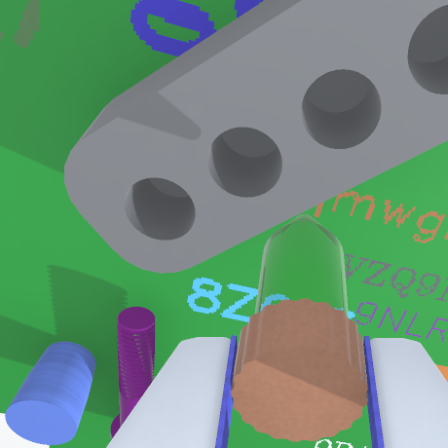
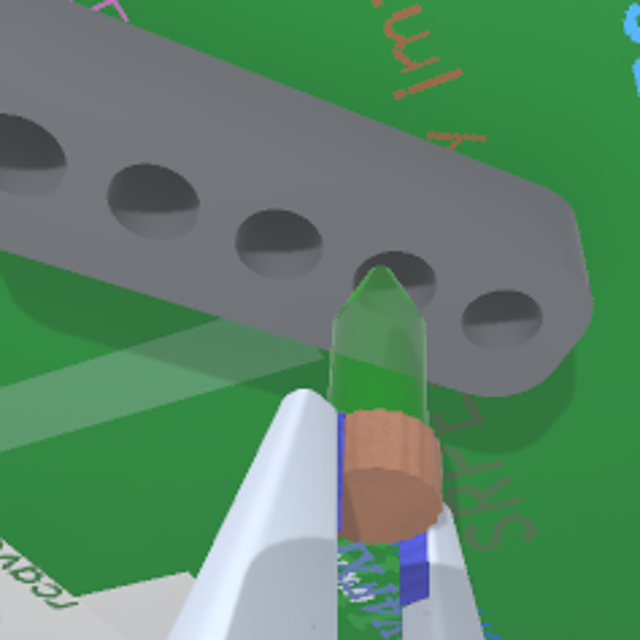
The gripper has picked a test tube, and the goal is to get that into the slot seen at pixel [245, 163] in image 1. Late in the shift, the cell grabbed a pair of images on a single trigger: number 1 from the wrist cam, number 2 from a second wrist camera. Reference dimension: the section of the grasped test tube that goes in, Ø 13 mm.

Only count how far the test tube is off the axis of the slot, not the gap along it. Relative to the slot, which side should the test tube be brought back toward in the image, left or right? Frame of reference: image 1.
Left
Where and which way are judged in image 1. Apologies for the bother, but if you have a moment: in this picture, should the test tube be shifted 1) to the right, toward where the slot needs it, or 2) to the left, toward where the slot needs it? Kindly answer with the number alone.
2
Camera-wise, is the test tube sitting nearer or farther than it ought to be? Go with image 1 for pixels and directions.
farther
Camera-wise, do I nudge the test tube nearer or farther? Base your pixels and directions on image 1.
nearer
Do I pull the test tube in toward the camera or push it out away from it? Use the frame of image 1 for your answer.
Pull it in toward the camera, 4.3 mm.
